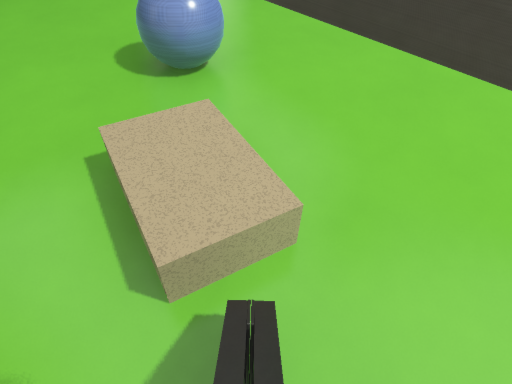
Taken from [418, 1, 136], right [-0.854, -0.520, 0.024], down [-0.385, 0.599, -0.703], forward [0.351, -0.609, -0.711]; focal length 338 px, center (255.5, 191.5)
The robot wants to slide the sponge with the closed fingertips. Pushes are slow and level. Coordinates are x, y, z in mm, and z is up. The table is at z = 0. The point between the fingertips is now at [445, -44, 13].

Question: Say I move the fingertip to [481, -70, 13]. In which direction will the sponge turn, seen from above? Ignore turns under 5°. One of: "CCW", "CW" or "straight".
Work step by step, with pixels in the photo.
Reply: The push goes from [250, 327] to [213, 236].
In the photo, it goes mostly up.
The center of mass is at [192, 182].
The push's line passes through the center of mass.
Pushing up, through the center of mass, slides it with almost no turn.
Answer: straight

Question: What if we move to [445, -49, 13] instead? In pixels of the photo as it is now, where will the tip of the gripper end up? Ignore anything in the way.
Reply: [257, 315]

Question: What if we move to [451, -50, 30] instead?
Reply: [243, 281]
